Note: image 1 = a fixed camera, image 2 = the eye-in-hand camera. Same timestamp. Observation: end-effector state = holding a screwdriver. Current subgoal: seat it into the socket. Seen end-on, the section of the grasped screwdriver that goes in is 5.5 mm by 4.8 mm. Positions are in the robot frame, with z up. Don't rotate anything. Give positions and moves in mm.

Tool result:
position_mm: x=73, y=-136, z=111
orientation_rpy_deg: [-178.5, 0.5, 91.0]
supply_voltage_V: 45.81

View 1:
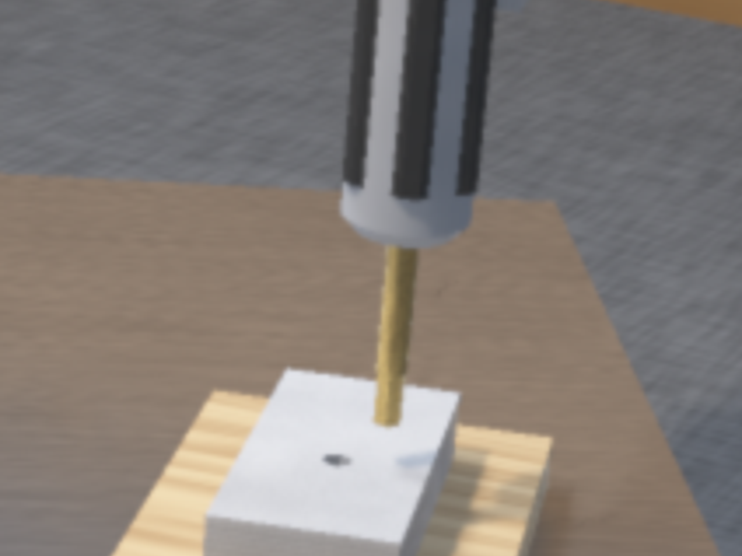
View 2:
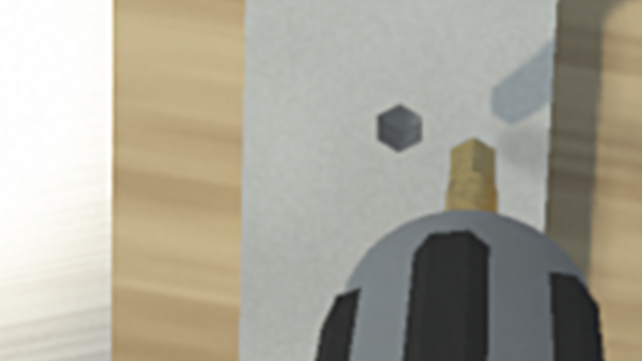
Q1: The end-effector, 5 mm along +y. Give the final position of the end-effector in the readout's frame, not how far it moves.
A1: x=73, y=-131, z=111
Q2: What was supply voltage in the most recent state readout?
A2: 45.81 V
